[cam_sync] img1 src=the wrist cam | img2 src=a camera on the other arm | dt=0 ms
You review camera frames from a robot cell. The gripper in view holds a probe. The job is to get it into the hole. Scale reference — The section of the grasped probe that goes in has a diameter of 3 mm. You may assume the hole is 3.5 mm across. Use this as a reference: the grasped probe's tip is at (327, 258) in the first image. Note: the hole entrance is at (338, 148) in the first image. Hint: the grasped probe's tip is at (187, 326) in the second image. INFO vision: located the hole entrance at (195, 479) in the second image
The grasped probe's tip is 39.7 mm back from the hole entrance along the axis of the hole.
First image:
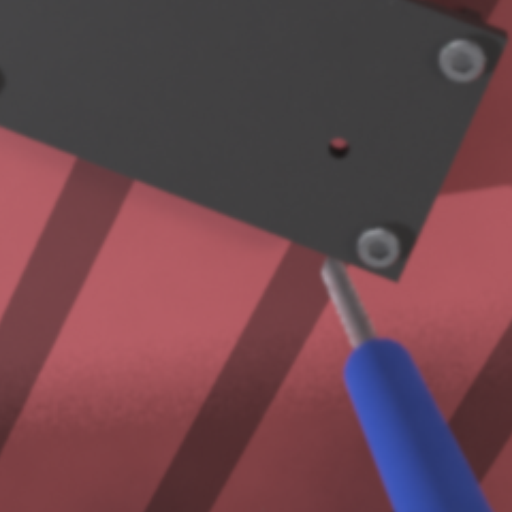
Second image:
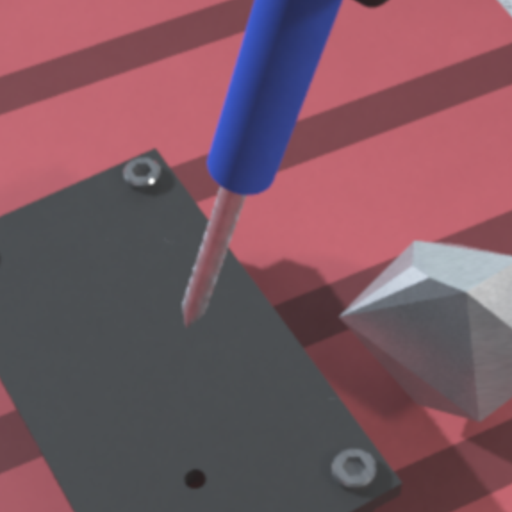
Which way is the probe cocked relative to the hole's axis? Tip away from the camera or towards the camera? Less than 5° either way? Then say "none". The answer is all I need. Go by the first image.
away
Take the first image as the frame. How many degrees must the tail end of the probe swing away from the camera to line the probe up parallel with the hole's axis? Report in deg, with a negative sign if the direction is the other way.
10
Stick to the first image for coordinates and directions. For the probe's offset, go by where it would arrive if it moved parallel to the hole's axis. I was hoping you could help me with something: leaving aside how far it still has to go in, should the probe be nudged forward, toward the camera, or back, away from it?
back
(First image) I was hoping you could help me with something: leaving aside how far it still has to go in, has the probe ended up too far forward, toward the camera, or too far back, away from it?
forward
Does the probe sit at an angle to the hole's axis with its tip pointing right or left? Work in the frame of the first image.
left
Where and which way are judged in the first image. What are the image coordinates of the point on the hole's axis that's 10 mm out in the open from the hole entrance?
(335, 176)
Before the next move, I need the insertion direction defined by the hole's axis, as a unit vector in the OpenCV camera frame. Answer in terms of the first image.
[0.12, -0.25, 0.96]
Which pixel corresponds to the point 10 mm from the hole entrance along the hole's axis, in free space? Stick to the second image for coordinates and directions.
(189, 448)
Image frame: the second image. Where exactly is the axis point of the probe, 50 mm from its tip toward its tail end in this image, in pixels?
(284, 41)
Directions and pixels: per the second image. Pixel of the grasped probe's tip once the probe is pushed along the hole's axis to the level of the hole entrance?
(209, 469)
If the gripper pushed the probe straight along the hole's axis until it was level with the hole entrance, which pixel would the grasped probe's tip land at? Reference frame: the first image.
(343, 133)
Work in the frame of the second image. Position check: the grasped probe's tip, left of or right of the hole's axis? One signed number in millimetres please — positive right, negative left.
2.5
